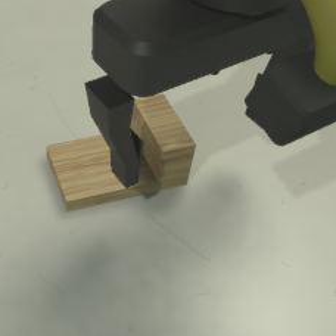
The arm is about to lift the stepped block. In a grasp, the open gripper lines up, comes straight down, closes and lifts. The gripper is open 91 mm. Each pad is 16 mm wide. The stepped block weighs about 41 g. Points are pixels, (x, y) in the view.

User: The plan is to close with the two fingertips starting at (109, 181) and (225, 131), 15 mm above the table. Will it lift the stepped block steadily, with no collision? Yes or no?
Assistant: Yes
